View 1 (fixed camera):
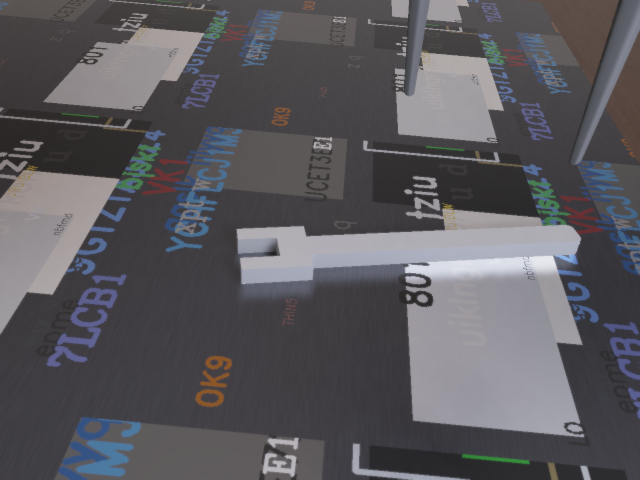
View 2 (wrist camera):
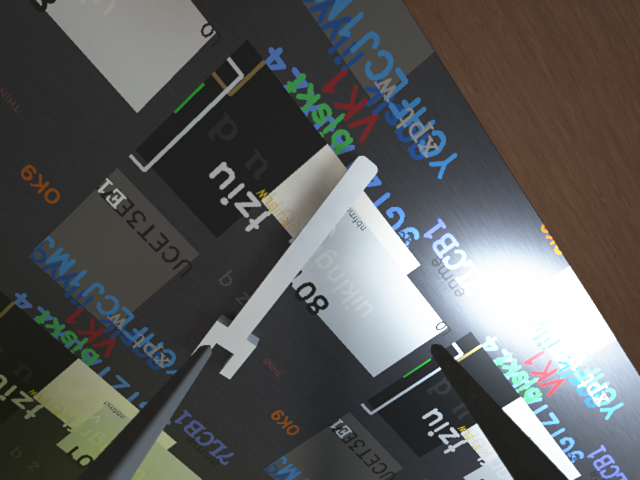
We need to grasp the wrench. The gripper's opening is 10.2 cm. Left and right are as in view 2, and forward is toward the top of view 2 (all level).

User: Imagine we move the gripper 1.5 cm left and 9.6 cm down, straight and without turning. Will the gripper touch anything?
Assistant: No.
